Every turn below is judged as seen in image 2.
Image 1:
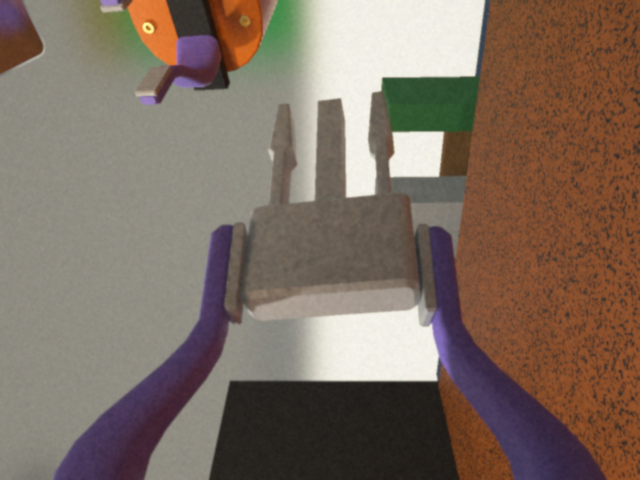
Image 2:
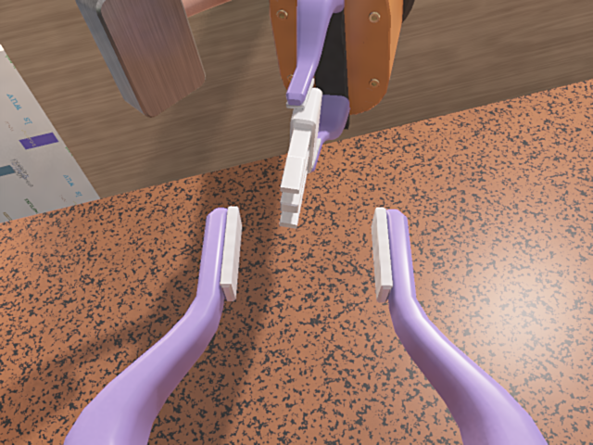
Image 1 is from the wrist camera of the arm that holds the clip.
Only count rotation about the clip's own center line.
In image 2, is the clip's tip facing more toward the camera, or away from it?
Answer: toward

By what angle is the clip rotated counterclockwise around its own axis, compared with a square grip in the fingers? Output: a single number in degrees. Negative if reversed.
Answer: -10
